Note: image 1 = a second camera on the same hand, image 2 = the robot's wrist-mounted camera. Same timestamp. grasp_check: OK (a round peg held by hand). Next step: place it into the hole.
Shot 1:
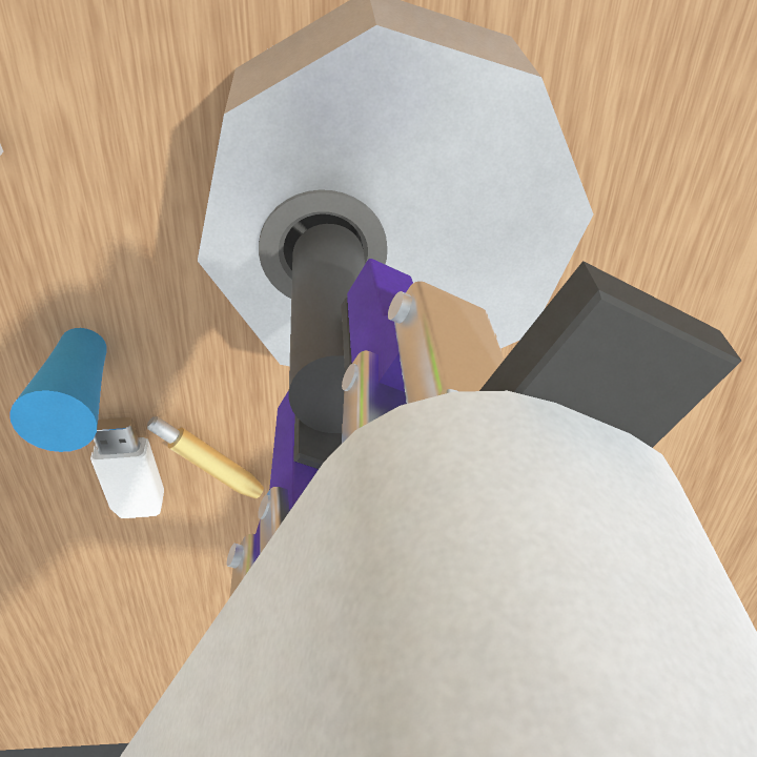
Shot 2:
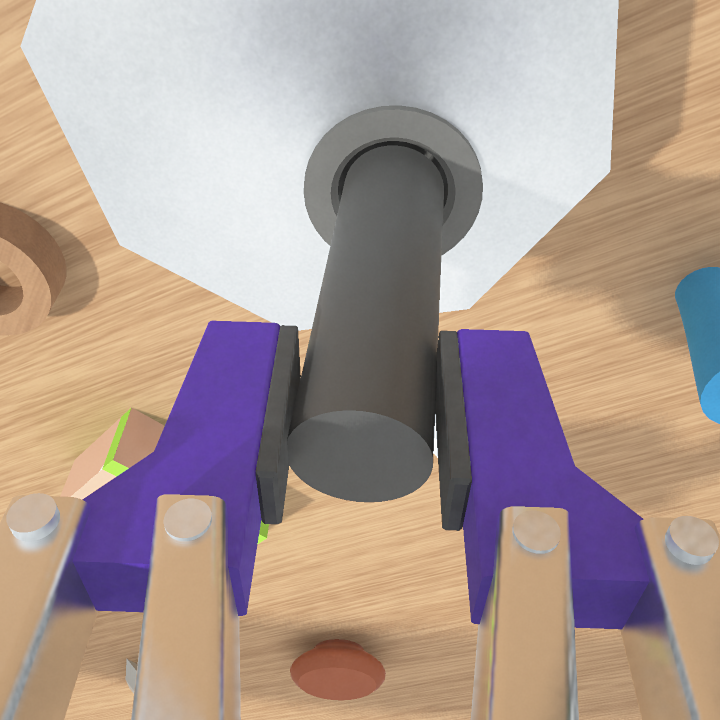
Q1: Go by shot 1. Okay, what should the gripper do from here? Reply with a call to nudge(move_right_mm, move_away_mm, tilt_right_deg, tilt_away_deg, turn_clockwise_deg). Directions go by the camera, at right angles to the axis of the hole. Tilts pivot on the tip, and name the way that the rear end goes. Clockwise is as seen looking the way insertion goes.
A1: nudge(-1.2, -0.8, -1, 4, 0)
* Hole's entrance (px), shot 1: [323, 252]
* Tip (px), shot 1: [328, 257]
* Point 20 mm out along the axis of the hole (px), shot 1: [324, 295]
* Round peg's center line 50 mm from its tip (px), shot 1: [334, 364]
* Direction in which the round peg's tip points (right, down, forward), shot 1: [-0.09, -0.56, 0.82]
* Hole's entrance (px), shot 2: [392, 195]
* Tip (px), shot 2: [393, 191]
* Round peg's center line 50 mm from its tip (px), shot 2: [367, 395]
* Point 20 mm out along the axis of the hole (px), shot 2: [393, 259]
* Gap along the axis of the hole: 1 mm
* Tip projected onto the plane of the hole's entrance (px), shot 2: [393, 188]
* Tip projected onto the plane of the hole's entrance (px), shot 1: [328, 255]
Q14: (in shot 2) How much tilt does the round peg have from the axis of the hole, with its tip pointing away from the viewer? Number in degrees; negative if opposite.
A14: -1
